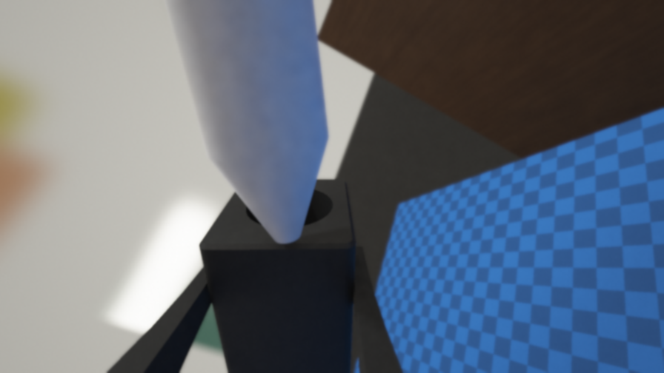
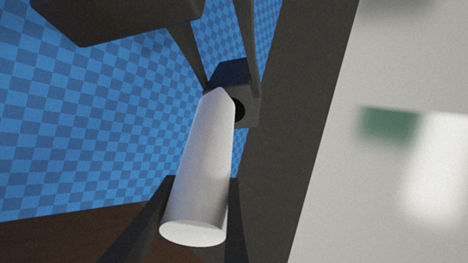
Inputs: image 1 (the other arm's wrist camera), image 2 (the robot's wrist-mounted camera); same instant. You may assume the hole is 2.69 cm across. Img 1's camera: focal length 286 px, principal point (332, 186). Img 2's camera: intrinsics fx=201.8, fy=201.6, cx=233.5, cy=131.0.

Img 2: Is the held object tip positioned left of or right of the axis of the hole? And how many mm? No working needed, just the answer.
left, 13.1 mm

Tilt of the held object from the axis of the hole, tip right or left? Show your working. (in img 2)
Tip at (219, 90)
50 mm back along its center line: (211, 133)
If it were straight, that would be at (201, 131)
The difference has a component of 10.1 px right
At about 1.67 px/mm, that's 10.1 / 1.67 = 6.0 mm
Its back end leans asin(6.0 / 50) = 7° that way, so its tip points left
So: left

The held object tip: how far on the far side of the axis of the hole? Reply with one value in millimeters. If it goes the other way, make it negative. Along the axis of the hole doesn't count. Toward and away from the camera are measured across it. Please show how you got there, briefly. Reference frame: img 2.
Img 2: tip at (219, 90), hole at (229, 110)
Img 1: tip at (287, 236), hole at (290, 204)
Let g be the gap along the axis, d the offset away from img 2's camera, and s the offset to the right in img 2
s ≈ -13.1 mm
In img 2 it looks -12.3 mm out along the axis: 0.59 g + 0.8 d + 0.05 s = -12.3
In img 1 it looks -7.6 mm out along the axis: 0.89 g + 0.34 d + 0.31 s = -7.6
Solving: g = 2.2 mm, d = -16.2 mm
So: -16.2

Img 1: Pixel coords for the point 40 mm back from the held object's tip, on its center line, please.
(253, 59)

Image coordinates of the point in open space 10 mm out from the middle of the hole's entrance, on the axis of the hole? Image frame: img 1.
(288, 175)

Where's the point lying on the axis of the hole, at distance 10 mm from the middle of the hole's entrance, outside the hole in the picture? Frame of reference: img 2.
(227, 117)

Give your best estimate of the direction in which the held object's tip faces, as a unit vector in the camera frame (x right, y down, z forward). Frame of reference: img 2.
[0.05, -0.67, 0.74]

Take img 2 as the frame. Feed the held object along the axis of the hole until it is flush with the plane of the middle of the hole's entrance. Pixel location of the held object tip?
(220, 89)

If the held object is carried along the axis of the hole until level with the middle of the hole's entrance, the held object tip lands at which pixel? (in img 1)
(288, 243)
